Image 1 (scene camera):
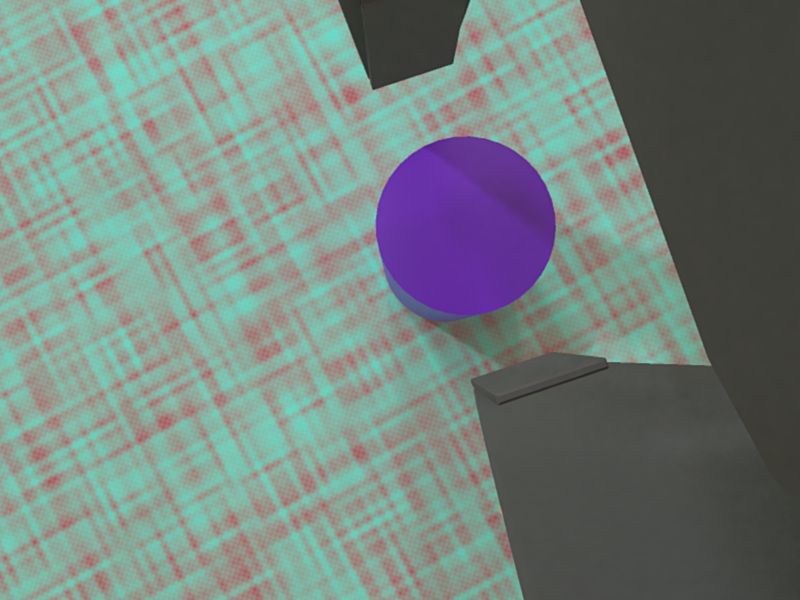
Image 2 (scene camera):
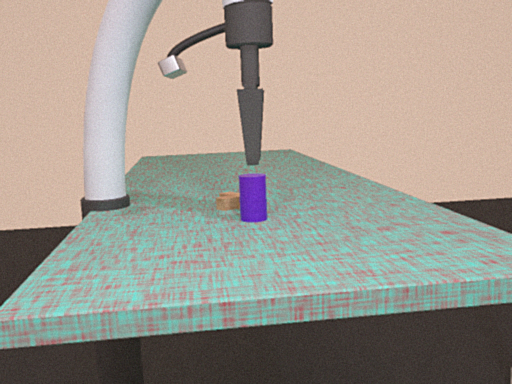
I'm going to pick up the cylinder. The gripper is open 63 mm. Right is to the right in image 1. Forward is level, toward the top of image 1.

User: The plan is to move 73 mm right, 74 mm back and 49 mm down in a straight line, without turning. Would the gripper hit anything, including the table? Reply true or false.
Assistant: true
